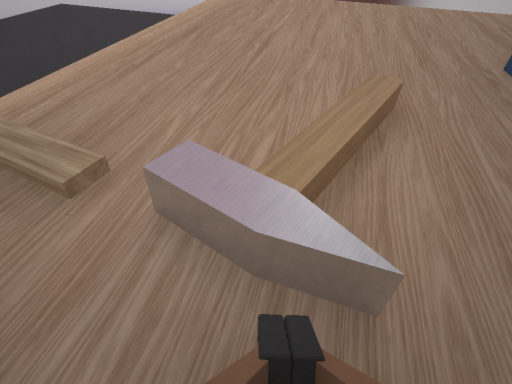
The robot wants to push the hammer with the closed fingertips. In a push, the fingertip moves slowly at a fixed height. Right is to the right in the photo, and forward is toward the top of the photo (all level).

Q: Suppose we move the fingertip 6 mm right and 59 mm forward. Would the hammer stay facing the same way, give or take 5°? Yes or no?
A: No
